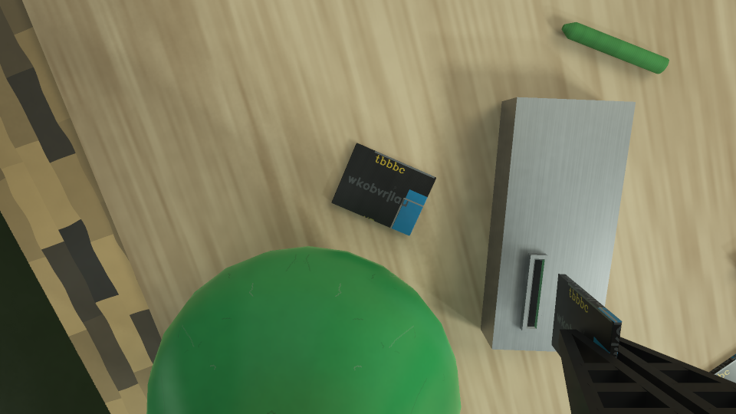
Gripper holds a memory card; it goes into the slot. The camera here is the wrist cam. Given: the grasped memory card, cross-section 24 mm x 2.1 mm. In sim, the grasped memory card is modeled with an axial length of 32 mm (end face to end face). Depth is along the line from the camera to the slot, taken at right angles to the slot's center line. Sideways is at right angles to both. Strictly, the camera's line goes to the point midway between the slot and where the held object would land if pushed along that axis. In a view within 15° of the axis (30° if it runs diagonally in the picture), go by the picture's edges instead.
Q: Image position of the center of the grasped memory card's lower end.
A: [557, 309]

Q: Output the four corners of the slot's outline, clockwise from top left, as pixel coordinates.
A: [535, 260], [543, 260], [535, 327], [527, 327]

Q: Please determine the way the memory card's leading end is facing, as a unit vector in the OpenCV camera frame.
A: [0.05, -0.20, 0.98]

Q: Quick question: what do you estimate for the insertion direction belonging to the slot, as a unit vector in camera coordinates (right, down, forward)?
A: [0.00, -0.18, 0.98]

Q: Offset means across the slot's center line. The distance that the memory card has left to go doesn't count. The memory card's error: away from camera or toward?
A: Away from the camera.

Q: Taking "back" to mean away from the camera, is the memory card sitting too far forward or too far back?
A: too far back
